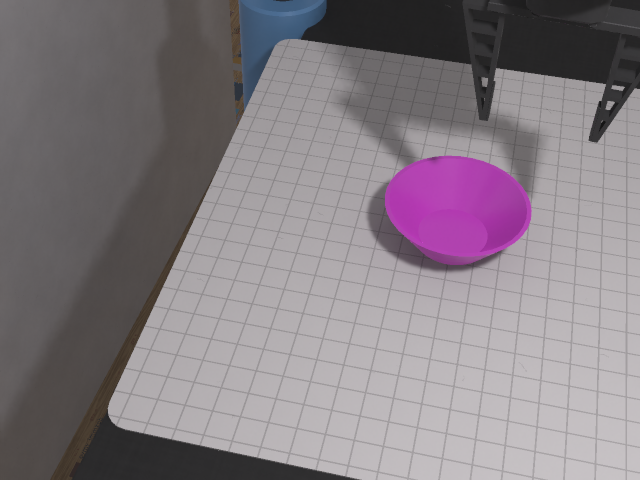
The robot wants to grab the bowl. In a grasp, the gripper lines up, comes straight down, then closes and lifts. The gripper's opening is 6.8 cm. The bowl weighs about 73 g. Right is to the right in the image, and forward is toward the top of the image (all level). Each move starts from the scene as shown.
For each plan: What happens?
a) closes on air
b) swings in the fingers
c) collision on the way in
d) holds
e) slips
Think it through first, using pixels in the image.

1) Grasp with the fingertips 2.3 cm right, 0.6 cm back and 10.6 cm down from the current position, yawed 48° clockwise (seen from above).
Open fingertips: (518, 214) and (570, 273)
Their height above the table: 1.9 cm
Way in: a finger hits the bowl at (523, 198).
Answer: c

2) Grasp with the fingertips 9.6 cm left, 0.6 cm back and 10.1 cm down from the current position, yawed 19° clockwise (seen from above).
Open fingertips: (349, 217) and (425, 256)
Their height above the table: 2.3 cm
Way in: a finger hits the bowl at (427, 245).
Answer: c
